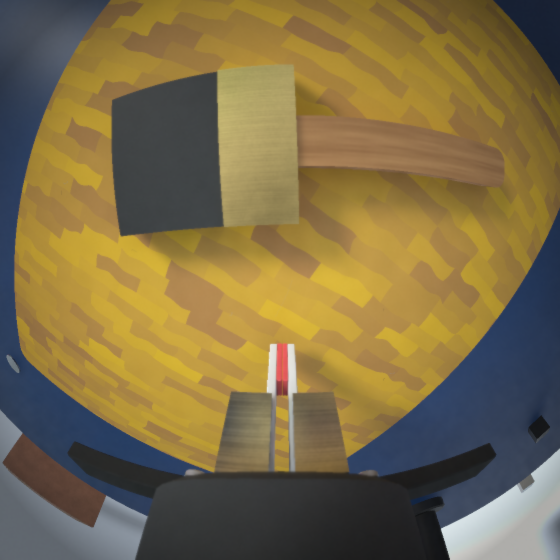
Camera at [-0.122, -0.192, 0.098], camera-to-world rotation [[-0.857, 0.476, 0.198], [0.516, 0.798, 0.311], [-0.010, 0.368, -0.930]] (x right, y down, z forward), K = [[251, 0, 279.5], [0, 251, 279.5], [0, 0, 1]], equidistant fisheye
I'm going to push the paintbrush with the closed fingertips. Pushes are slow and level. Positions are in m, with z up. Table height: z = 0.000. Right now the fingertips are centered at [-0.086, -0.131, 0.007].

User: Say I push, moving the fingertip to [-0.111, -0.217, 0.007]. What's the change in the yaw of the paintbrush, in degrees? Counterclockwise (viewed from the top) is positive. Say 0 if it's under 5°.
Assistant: -19
